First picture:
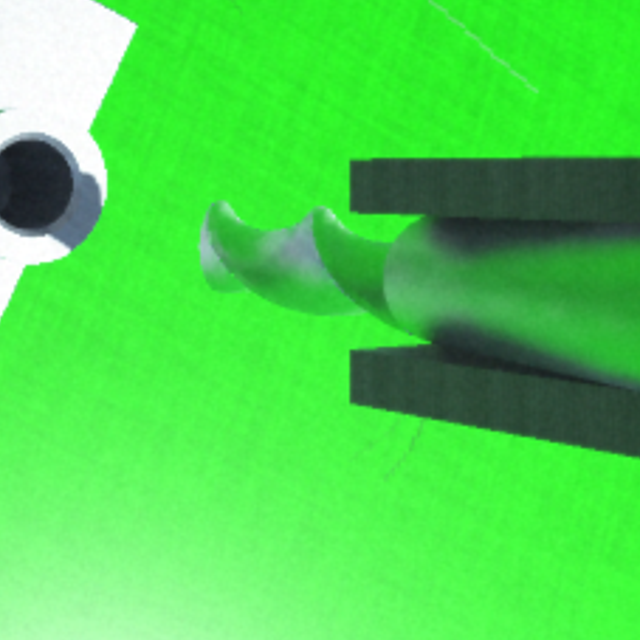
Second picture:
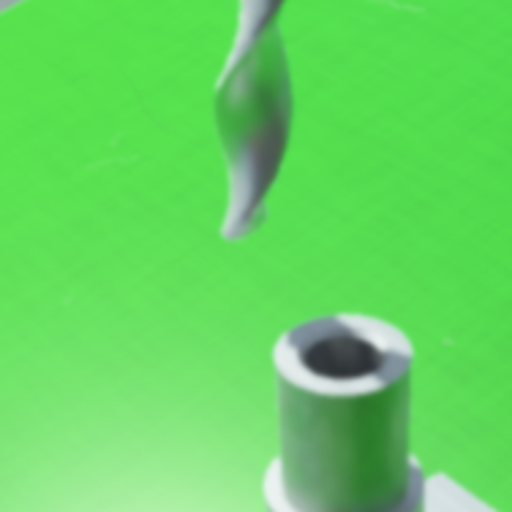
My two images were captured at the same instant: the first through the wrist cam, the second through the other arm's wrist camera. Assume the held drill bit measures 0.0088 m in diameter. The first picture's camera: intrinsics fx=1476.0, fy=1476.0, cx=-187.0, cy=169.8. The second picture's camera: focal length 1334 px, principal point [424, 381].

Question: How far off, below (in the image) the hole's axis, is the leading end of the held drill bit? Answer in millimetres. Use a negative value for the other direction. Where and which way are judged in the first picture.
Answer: +4.5
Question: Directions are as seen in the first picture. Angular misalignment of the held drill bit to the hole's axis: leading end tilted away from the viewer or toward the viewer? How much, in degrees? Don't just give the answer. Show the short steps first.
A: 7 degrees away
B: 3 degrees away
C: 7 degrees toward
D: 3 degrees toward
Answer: If it were straight, the held drill bit would be seen about 28° from end-on
It's seen about 21° from end-on
Its tail end leans 28 - 21 = 7° toward the viewer, so its leading end points away from the viewer
So: A
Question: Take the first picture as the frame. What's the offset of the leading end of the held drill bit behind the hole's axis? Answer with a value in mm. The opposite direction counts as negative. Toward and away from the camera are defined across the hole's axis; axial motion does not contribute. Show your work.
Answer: The first picture: leading end at [219, 246], hole at [32, 184]
The second picture: leading end at [245, 221], hole at [343, 352]
Let g be the gap along the axis, d the offset away from the first picture's camera, and s the offset downward in the first picture
s ≈ 4.5 mm
In the first picture it looks 17.7 mm out along the axis: 0.35 g + 0.93 d - 0.04 s = 17.7
In the second picture it looks 15.3 mm out along the axis: 0.81 g + 0.28 d + 0.51 s = 15.3
Solving: g = 10.8 mm, d = 15.2 mm
So: +15.2
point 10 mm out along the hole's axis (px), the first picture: [71, 186]
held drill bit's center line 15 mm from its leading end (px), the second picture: [253, 105]
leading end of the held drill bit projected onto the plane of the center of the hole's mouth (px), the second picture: [250, 300]
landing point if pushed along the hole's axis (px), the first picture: [168, 240]
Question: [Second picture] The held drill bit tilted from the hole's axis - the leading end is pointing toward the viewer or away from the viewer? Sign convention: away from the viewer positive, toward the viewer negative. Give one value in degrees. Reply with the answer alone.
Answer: +3
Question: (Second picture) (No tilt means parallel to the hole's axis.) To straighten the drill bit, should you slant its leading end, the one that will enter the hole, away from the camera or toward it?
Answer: toward
